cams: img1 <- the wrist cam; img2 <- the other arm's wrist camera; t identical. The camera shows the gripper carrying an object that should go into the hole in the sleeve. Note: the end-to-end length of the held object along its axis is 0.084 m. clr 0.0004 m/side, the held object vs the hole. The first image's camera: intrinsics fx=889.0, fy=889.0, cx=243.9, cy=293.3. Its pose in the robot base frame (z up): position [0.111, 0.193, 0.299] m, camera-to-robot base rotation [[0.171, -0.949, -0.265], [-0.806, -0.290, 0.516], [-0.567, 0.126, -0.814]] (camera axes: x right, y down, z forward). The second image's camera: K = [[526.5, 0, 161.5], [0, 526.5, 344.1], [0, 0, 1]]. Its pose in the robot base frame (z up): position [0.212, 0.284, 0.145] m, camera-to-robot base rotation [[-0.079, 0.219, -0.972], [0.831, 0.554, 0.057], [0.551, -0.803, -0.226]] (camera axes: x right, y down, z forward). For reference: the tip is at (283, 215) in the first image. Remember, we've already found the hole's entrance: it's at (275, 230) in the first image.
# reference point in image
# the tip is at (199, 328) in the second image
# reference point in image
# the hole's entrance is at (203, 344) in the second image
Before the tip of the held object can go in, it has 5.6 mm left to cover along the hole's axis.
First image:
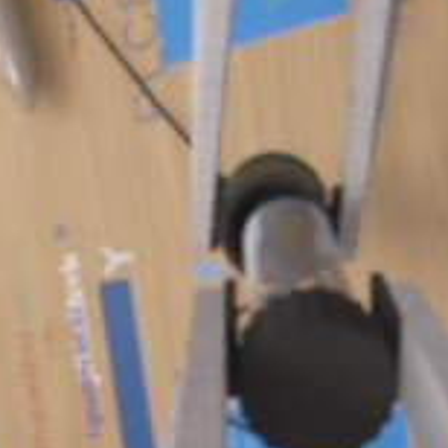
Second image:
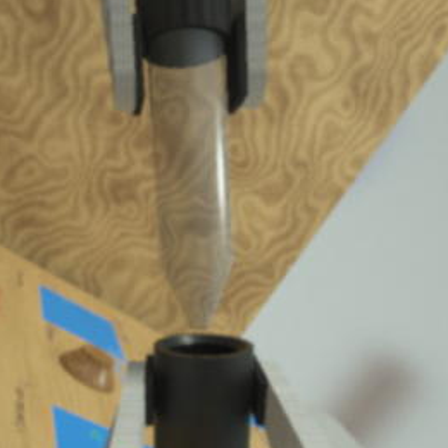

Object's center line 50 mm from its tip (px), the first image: (300, 301)
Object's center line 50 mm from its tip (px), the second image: (189, 133)
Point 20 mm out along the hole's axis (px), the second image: (204, 271)
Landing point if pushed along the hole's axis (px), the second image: (199, 348)
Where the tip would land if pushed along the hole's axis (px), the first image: (283, 211)
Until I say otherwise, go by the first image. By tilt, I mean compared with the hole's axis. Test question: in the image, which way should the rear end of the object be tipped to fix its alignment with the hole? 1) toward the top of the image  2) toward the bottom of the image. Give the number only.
1
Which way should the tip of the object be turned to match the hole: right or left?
Right
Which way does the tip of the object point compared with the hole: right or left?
Left
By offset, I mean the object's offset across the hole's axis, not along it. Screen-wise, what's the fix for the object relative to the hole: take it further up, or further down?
Take it further down on the screen.
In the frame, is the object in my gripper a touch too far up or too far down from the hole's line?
up
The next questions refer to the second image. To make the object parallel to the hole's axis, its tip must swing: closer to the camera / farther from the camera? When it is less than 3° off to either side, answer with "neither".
Farther
